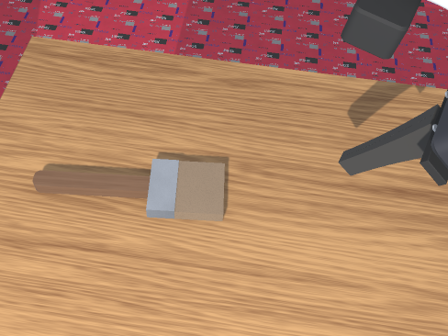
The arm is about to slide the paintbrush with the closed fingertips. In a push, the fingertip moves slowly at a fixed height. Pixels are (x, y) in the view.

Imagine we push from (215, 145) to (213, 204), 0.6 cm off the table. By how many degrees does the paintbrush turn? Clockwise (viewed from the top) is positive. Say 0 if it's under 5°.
27

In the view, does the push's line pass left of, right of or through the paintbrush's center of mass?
Right of it

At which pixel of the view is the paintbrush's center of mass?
(153, 187)

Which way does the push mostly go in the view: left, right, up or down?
down
